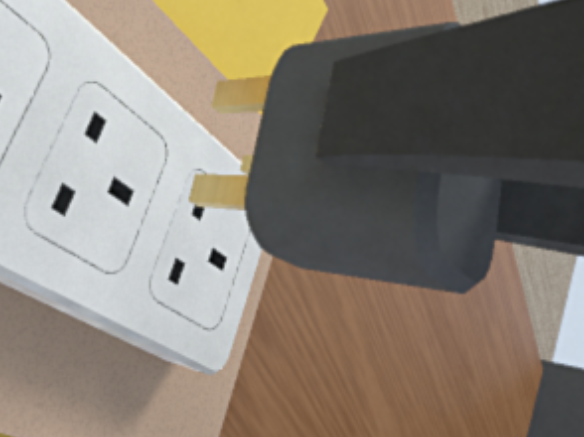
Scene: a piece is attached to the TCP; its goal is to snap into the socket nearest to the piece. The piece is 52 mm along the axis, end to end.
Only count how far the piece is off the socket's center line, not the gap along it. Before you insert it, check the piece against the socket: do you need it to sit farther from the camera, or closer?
Closer
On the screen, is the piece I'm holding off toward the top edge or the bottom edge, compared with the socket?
top
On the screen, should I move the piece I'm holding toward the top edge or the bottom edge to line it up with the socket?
bottom
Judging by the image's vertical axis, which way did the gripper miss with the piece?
Up
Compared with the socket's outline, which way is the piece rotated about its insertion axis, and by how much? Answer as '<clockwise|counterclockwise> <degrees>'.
counterclockwise 9.1
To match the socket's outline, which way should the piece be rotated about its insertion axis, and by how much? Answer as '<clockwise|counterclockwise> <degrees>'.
clockwise 9.1
